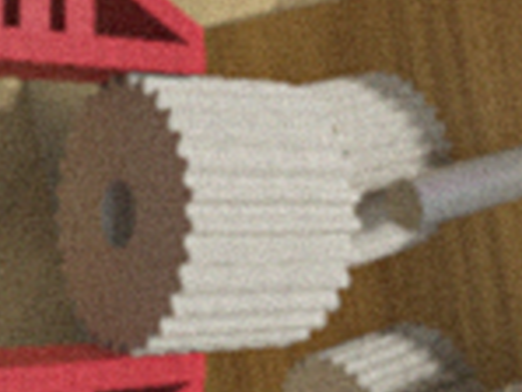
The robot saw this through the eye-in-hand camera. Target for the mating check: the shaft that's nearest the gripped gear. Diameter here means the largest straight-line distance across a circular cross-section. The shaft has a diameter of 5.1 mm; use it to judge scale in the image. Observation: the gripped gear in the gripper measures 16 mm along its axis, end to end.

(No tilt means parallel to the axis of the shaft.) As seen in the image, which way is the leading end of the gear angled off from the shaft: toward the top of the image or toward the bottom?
bottom
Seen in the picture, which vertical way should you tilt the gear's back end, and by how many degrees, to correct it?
Down, 12°
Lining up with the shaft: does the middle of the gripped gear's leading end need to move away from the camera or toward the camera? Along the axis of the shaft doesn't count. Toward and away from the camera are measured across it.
toward
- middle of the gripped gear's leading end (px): (274, 214)
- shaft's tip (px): (404, 205)
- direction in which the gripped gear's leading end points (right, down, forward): [0.84, 0.00, 0.54]
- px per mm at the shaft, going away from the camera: 7.3
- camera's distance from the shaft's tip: 11.7 cm
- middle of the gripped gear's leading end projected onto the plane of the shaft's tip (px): (388, 183)
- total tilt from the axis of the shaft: 12°
